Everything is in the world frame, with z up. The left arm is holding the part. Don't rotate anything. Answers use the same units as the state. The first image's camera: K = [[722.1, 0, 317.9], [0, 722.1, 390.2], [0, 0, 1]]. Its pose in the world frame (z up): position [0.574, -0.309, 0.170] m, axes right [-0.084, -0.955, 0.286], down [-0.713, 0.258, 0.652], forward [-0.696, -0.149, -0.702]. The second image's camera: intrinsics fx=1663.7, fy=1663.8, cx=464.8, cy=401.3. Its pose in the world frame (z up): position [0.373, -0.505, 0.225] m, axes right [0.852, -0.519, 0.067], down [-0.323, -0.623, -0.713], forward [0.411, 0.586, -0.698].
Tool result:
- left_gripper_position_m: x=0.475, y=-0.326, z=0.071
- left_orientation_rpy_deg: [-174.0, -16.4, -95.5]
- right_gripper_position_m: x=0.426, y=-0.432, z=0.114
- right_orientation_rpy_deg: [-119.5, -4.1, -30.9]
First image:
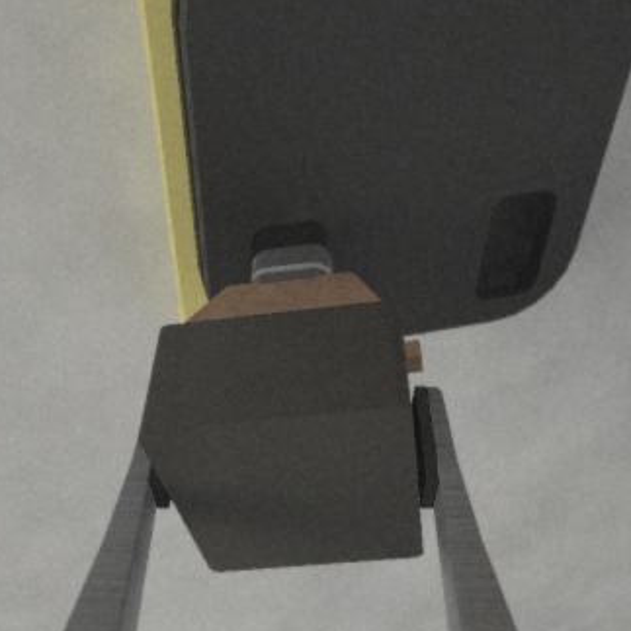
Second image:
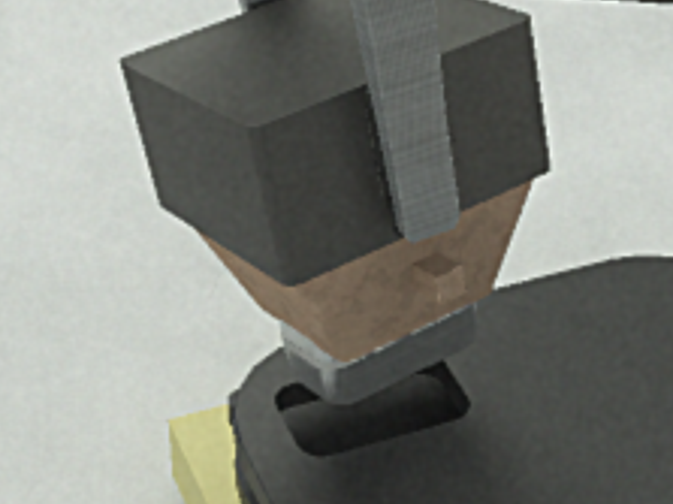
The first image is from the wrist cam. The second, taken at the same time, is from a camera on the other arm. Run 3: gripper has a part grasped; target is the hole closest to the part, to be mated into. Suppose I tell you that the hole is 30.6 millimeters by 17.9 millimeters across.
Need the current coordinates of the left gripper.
x=0.475, y=-0.326, z=0.071
